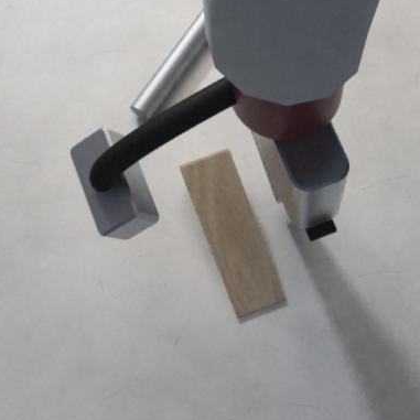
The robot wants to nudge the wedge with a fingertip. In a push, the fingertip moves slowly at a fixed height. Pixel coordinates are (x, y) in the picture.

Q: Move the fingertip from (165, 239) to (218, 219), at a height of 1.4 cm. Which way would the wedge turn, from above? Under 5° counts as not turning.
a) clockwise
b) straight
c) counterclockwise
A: b
